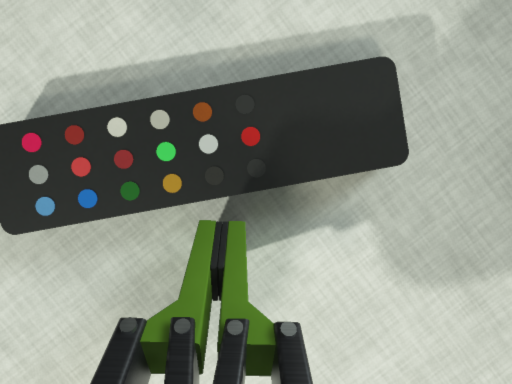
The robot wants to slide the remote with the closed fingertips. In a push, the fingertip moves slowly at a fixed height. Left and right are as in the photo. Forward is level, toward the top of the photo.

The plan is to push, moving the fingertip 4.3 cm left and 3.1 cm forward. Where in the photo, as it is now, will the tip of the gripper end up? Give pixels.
(114, 161)

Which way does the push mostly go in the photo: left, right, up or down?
left

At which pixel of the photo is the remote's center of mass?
(201, 147)

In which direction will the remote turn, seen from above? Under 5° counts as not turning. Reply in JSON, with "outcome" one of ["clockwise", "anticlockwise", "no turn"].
{"outcome": "clockwise"}

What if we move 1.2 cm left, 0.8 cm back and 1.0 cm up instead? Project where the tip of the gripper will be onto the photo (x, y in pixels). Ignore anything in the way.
(189, 264)

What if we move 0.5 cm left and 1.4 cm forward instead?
(209, 203)
